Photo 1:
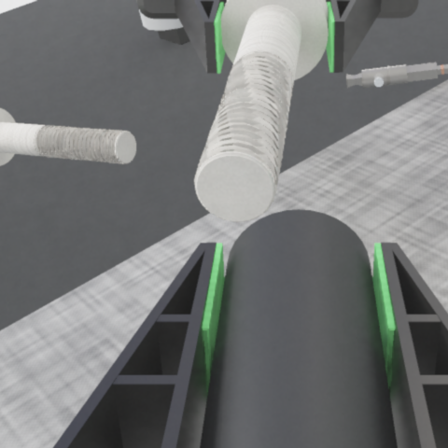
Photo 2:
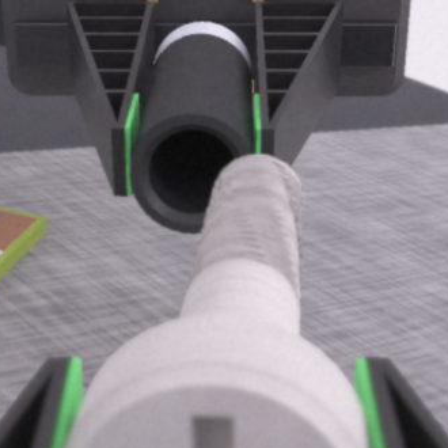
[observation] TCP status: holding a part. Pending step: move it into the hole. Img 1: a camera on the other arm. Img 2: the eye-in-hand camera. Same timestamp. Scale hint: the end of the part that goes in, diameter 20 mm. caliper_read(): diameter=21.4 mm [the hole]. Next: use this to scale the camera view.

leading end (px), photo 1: [234, 189]
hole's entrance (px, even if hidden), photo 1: [298, 272]
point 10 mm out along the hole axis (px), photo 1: [298, 248]
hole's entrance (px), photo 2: [192, 175]
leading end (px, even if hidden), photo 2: [257, 197]
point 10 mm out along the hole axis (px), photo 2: [190, 191]
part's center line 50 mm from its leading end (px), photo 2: [245, 284]
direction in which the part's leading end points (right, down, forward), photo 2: [0.09, -0.44, 0.89]
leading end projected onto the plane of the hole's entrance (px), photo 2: [256, 153]
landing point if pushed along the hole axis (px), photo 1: [225, 250]
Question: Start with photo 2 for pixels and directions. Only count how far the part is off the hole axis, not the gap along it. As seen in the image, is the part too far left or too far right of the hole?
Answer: Too far right
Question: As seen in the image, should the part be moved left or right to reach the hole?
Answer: Left
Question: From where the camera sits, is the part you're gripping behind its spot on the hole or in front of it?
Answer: In front
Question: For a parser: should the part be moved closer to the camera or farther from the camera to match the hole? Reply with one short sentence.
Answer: It should be moved farther from the camera.
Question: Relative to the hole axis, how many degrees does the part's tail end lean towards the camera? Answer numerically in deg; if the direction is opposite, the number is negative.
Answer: +4
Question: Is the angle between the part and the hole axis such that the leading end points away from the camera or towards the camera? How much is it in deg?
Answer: away, 4 degrees
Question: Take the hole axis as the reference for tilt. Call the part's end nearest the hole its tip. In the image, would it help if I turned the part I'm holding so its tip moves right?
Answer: No
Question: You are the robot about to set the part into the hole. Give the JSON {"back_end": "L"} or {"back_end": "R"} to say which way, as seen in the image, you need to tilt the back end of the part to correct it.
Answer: {"back_end": "R"}
